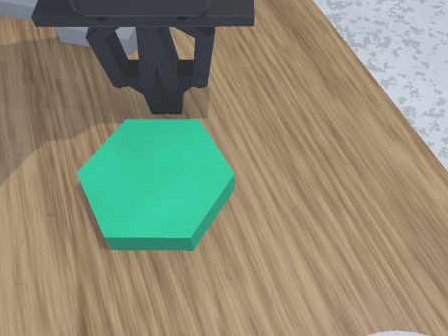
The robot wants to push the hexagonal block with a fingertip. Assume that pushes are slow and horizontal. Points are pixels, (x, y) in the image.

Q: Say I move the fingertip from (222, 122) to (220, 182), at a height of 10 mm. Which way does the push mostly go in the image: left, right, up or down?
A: down

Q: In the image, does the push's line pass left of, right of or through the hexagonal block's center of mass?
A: Right of it

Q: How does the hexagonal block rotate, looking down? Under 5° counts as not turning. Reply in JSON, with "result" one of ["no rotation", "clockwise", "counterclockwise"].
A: {"result": "clockwise"}
